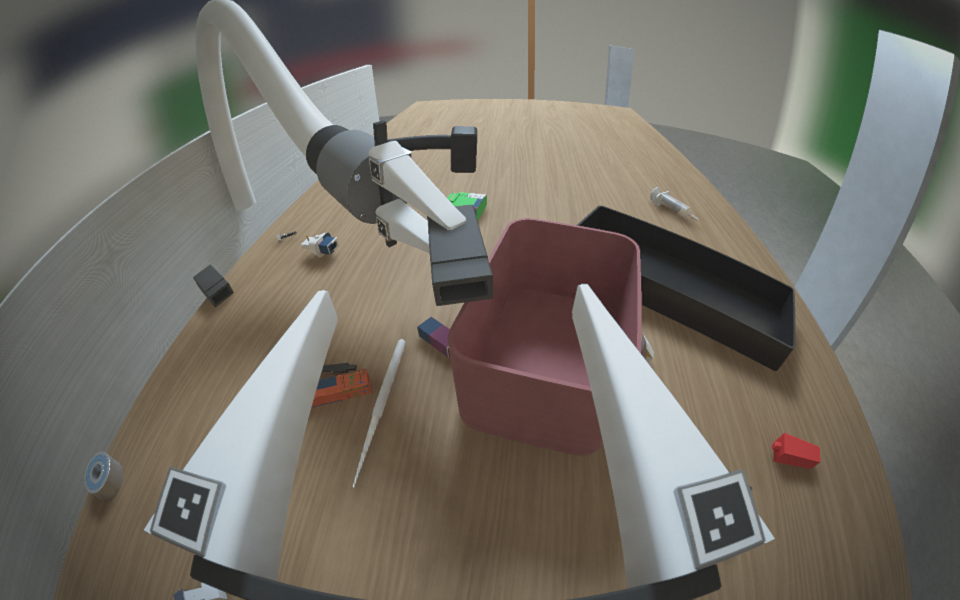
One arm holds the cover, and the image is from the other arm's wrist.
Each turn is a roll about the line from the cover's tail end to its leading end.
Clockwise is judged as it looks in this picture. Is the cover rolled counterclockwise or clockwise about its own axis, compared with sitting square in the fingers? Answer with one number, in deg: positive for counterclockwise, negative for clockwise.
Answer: 6
